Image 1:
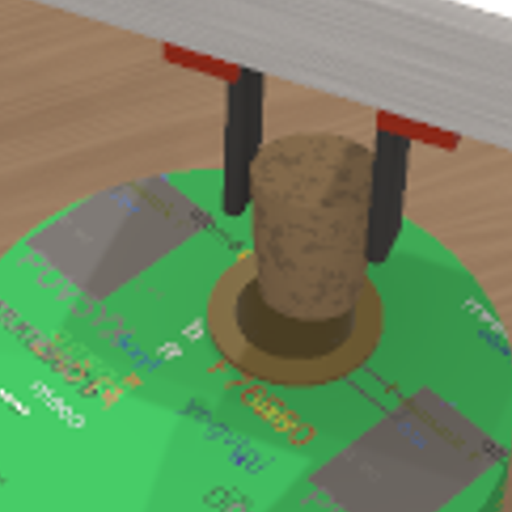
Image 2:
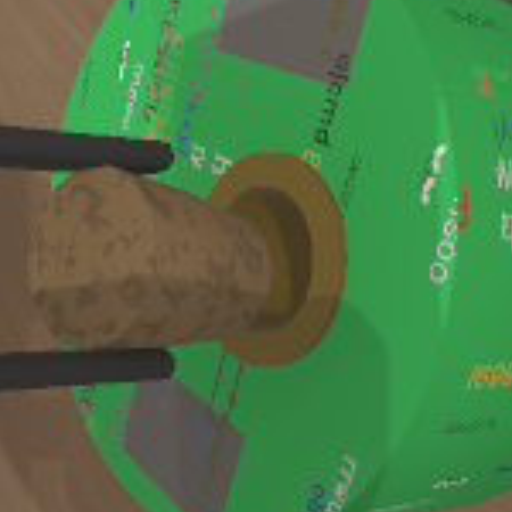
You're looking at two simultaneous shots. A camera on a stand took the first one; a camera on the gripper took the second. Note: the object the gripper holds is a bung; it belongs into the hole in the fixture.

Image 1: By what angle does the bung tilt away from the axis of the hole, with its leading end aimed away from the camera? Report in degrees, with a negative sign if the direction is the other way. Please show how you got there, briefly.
Leading end at (310, 288)
20 mm back along its center line: (314, 202)
If it were straight, that would be at (315, 218)
The difference has a component of 18.0 px farther from the camera
At about 4.05 px/mm, that's 18.0 / 4.05 = 4.4 mm
Its tail end leans asin(4.4 / 20) = 13° that way, so its leading end points closer to the camera
Answer: -13

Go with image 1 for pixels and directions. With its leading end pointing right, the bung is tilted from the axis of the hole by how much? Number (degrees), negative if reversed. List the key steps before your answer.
Leading end at (310, 288)
20 mm back along its center line: (314, 202)
If it were straight, that would be at (315, 218)
The difference has a component of 2.0 px left
At about 5.44 px/mm, that's 2.0 / 5.44 = 0.4 mm
Its tail end leans asin(0.4 / 20) = 1° that way, so its leading end points right
Answer: +1

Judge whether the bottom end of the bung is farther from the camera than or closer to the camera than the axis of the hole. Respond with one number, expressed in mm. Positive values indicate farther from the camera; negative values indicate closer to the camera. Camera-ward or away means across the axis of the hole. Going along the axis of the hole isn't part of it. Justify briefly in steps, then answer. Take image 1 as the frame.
Image 1: leading end at (310, 288), hole at (295, 312)
Image 2: leading end at (218, 276), hole at (259, 259)
Let g be the gap along the axis, d the offset away from image 1's camera, and s the offset to the right in image 1
s ≈ 2.5 mm
In image 1 it looks 4.8 mm out along the axis: 0.64 g + 0.77 d = 4.8
In image 2 it looks 6.0 mm out along the axis: 0.75 g - 0.62 d - 0.24 s = 6.0
Solving: g = 8.3 mm, d = -0.6 mm
Answer: -0.6

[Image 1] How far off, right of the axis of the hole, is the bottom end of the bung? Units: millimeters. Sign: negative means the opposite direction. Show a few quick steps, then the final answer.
Leading end at (310, 288), hole at (295, 312)
Gap along the axis ≈ 8.3 mm
Pushed straight in, it lands at (308, 316)
Its miss has a component of 13.3 px right
Scale that way ≈ 5.24 px/mm
Offset = 13.3 / 5.24 = 2.5 mm
Answer: +2.5
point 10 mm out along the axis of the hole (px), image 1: (297, 279)
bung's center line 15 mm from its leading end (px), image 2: (151, 266)
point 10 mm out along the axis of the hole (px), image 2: (209, 258)
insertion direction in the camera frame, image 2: [0.85, 0.00, 0.53]
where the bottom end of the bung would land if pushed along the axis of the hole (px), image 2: (260, 276)

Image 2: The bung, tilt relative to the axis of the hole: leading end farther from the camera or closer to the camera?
farther

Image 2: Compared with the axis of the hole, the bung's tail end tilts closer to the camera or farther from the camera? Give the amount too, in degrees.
12 deg closer
